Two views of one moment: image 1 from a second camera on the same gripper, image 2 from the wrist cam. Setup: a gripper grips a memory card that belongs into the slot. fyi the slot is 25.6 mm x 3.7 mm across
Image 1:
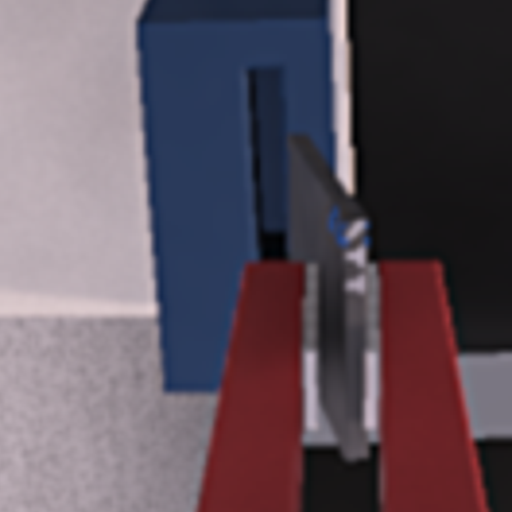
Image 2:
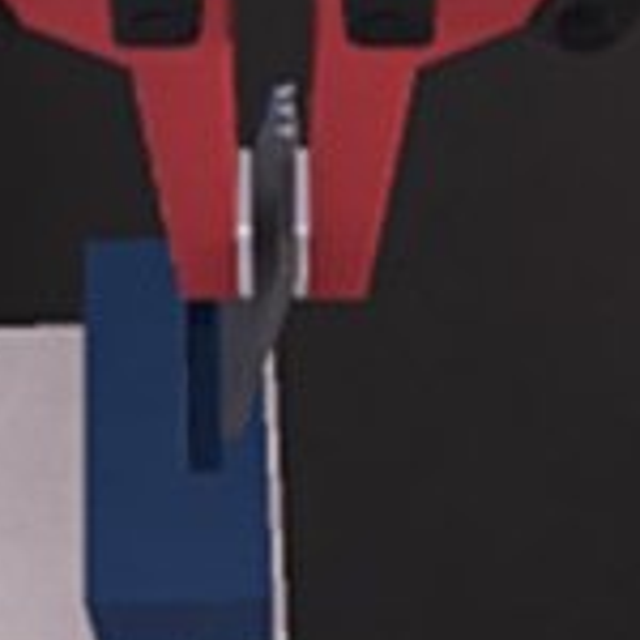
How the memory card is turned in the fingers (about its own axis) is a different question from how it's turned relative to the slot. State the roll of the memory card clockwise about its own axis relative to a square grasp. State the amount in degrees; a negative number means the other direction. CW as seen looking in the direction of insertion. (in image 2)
-1
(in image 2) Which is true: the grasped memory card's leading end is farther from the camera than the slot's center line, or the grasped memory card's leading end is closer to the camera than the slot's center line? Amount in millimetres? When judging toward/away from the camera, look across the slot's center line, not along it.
3.2 mm closer
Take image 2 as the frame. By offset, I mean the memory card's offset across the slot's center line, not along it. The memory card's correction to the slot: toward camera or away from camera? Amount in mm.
Away from camera, 3.2 mm.
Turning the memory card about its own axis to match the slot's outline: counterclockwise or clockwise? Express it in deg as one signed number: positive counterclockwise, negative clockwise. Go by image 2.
+2
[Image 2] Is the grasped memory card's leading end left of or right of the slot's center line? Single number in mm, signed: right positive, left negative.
+3.6
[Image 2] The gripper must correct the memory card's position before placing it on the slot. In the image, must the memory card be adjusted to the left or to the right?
To the left
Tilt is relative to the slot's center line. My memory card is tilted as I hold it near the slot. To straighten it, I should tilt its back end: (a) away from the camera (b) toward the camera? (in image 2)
b
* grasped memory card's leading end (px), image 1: (298, 238)
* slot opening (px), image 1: (267, 174)
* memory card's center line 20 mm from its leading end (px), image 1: (332, 299)
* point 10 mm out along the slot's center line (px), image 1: (263, 207)
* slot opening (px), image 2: (201, 370)
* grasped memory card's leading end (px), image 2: (231, 347)
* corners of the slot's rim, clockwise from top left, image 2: (184, 278), (214, 277), (219, 466), (188, 467)
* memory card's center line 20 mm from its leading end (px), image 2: (264, 244)
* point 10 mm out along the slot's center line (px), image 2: (198, 331)
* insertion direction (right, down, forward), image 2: [0.00, 0.33, 0.94]
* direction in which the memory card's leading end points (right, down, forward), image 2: [-0.19, 0.42, 0.89]
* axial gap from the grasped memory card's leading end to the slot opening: 11.7 mm
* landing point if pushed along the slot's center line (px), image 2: (233, 392)
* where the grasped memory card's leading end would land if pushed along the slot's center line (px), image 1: (301, 197)
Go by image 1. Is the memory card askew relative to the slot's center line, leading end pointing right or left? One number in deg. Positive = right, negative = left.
-10
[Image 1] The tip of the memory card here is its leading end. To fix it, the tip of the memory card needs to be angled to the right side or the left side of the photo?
It needs to be angled to the right side.
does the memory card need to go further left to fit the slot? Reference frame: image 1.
yes
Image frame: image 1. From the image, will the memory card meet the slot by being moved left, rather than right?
Yes
